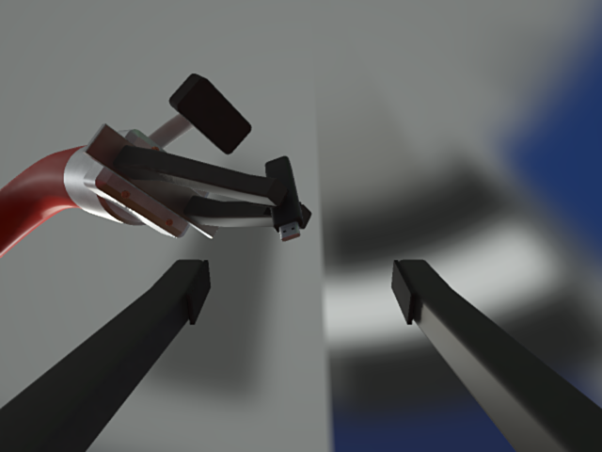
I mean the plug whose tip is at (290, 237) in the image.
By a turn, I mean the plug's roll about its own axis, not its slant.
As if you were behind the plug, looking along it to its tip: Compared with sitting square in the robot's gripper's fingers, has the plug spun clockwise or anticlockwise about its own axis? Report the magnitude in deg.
anticlockwise, 16°

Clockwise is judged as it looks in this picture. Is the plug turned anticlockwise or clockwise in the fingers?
clockwise

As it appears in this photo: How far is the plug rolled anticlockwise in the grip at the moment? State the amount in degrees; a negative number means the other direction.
-16

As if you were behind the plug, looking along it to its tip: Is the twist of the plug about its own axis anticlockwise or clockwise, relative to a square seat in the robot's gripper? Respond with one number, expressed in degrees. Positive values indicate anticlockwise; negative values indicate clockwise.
+16
